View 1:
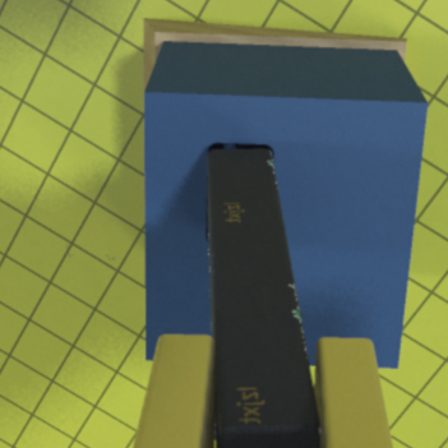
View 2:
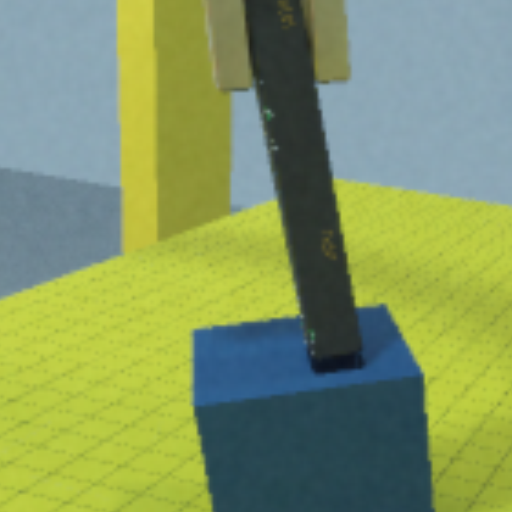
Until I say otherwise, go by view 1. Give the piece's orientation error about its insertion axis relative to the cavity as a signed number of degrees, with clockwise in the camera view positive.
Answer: -2°

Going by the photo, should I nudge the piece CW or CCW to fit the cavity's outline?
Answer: Nudge it 2° CW.

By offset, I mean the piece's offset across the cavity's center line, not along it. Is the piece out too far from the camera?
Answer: No

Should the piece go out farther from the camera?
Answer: Yes

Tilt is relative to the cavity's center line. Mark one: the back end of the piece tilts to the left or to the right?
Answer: right

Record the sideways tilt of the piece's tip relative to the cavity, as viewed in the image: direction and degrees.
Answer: Left, 4°

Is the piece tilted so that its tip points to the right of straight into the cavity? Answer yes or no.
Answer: no

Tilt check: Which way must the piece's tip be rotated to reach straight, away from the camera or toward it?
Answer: The tip must be rotated 5° away from the camera.

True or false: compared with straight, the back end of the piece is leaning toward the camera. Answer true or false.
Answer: false

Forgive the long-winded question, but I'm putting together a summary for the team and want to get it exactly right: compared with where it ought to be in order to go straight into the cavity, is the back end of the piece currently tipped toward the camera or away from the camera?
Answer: Away
